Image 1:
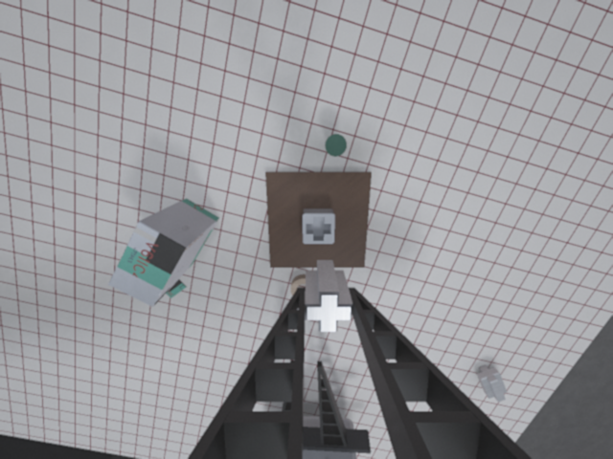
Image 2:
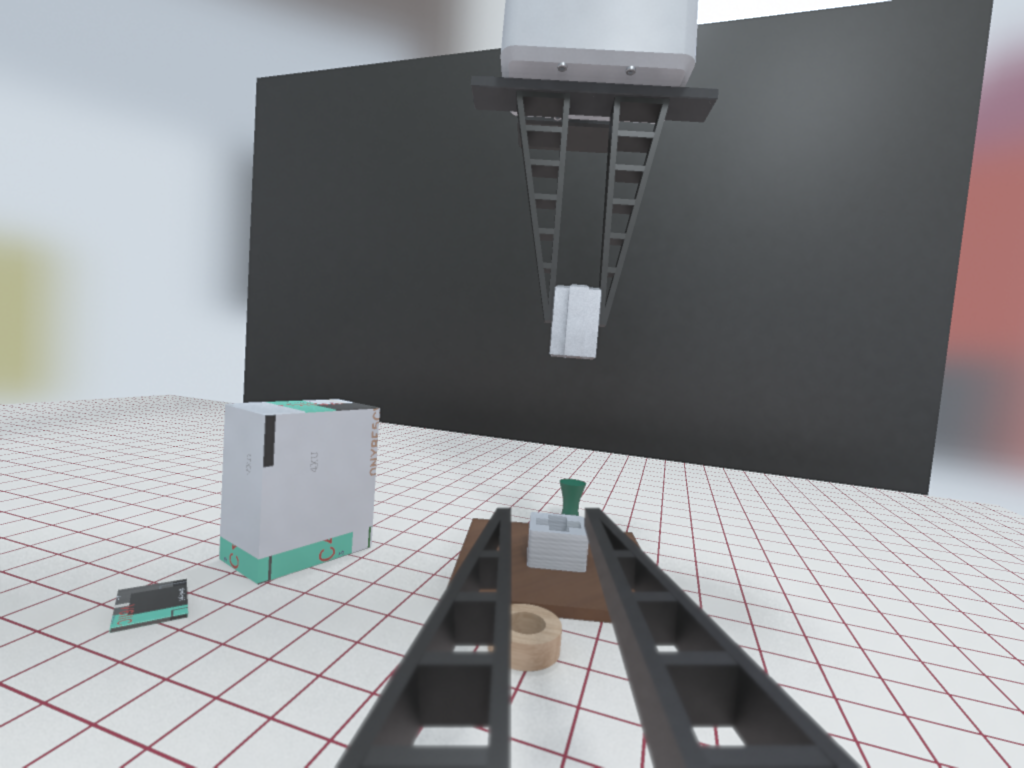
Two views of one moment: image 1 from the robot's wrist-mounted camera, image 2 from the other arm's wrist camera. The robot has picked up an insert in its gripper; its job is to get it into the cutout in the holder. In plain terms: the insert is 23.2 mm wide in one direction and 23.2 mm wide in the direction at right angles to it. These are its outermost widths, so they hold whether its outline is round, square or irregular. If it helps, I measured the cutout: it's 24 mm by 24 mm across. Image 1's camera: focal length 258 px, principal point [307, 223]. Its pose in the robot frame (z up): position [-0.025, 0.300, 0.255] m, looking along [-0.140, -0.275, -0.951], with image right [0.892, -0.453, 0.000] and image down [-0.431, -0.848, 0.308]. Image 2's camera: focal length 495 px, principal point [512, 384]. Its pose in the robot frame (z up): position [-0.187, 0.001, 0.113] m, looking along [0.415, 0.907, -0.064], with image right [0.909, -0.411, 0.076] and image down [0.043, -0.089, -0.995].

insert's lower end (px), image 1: [324, 276]
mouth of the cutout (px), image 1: [318, 229]
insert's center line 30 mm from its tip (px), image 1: [327, 305]
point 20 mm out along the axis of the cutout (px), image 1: [319, 236]
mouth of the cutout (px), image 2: [558, 523]
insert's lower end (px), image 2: [571, 357]
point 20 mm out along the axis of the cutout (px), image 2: [561, 486]
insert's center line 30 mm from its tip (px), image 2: [576, 299]
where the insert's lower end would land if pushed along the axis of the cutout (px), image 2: [558, 523]
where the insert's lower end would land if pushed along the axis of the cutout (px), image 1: [318, 229]
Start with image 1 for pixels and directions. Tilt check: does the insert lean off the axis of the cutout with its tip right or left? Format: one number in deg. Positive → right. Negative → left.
0
